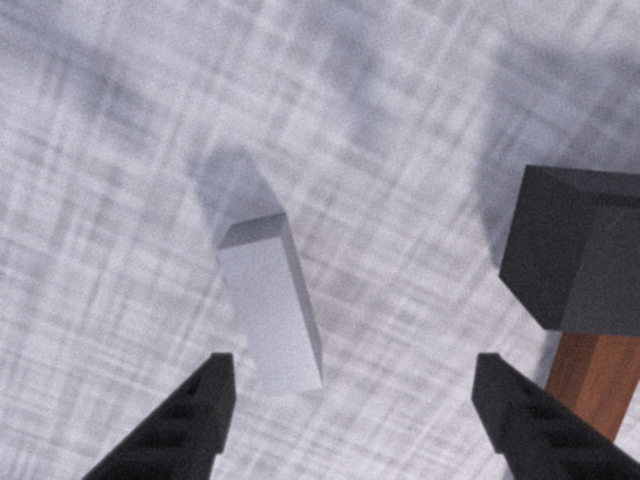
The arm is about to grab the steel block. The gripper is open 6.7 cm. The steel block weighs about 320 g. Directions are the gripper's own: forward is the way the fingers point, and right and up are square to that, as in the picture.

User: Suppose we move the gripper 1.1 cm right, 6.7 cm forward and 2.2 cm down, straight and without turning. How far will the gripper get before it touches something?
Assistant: About 4.0 cm

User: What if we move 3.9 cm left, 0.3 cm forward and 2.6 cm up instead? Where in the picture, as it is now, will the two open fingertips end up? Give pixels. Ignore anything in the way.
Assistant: (85, 289) and (336, 289)

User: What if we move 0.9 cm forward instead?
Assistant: (240, 358) and (464, 358)

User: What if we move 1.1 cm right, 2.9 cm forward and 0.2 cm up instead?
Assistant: (282, 317) and (479, 317)

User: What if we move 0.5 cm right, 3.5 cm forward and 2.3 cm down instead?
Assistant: (267, 367) and (448, 367)

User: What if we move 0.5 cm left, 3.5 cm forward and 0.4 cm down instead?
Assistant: (239, 325) and (427, 325)

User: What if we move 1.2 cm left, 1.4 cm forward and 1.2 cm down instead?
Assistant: (207, 380) and (417, 380)
